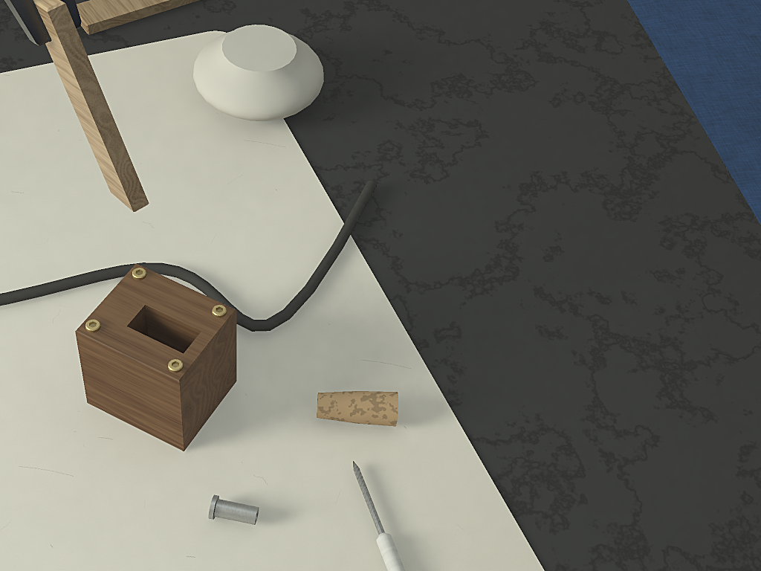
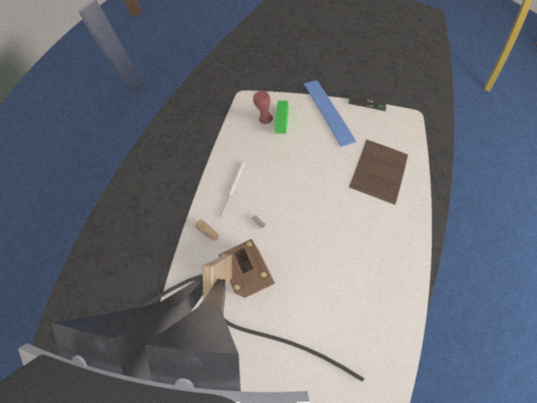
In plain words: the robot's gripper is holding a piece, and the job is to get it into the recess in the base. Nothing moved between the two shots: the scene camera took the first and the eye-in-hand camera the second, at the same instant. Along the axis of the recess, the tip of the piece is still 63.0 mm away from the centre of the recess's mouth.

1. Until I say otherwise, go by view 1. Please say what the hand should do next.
Swing the piece's rear end 15° right and 14° closer to the camera, pivoting on its tip. Roll it 27° counterclockwise, as seen from its rear end. Move the piece 0.92 cm right and 1.83 cm closer to the camera. Then guide it straight in.

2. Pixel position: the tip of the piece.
(130, 199)

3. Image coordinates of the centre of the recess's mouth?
(164, 328)

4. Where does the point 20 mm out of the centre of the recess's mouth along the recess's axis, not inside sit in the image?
(161, 299)

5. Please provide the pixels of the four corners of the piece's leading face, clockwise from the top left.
(113, 193), (125, 187), (147, 205), (135, 211)

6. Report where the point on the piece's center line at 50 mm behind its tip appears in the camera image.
(84, 93)

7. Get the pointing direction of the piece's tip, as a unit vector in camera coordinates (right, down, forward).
[0.22, 0.76, 0.61]

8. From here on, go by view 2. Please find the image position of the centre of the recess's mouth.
(243, 260)

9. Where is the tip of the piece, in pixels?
(228, 266)

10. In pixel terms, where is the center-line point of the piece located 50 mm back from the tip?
(218, 273)

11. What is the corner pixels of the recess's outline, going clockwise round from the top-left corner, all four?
(233, 252), (243, 247), (253, 268), (242, 273)

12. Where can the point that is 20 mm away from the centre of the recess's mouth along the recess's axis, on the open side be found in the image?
(239, 256)

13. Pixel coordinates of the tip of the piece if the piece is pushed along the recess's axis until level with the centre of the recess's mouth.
(242, 277)

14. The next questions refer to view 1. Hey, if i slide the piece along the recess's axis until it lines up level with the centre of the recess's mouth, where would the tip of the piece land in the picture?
(140, 298)

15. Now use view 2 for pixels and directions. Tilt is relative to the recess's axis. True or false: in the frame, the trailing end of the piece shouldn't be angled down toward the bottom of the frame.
True

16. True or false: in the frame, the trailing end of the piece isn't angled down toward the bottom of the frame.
False
